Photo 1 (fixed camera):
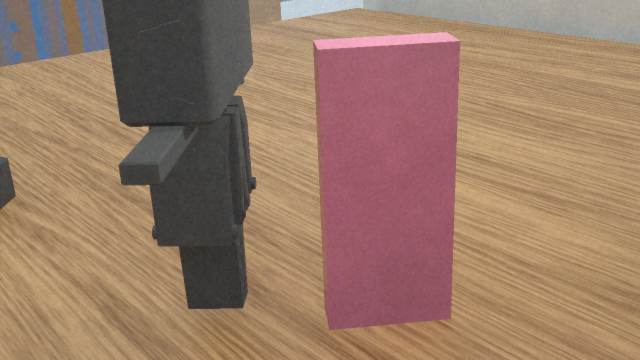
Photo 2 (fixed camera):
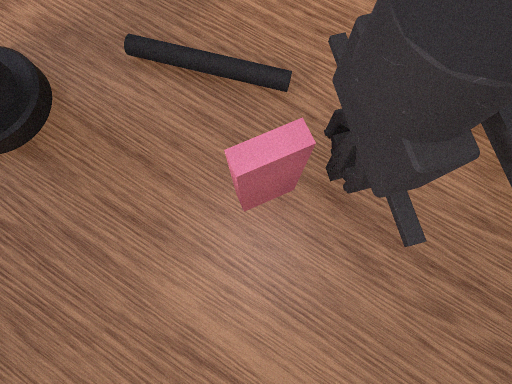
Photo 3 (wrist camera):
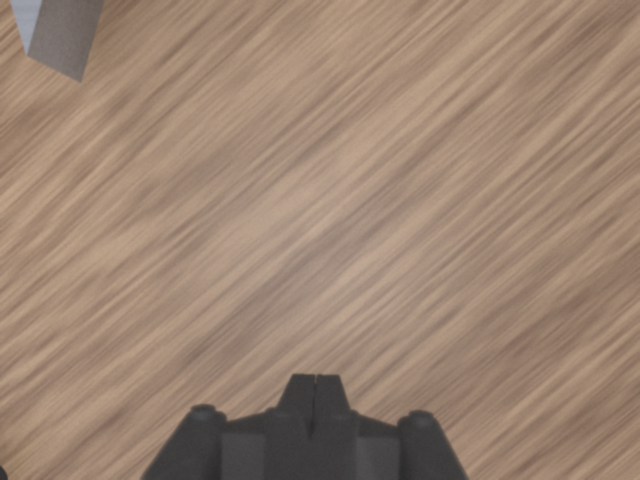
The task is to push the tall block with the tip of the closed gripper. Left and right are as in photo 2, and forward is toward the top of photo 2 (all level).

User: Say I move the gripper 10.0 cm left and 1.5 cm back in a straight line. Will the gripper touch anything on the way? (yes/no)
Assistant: yes
